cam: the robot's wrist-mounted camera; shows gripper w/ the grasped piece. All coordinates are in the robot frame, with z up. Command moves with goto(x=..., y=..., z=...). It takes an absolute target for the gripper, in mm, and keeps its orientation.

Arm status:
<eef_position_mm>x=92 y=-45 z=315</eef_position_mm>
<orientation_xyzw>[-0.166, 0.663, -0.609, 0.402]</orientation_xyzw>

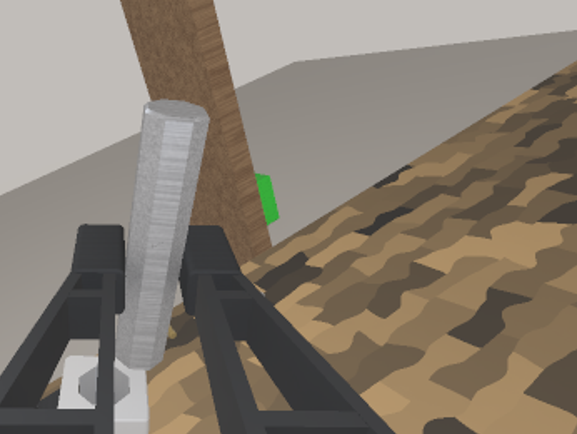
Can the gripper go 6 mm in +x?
goto(x=98, y=-45, z=315)
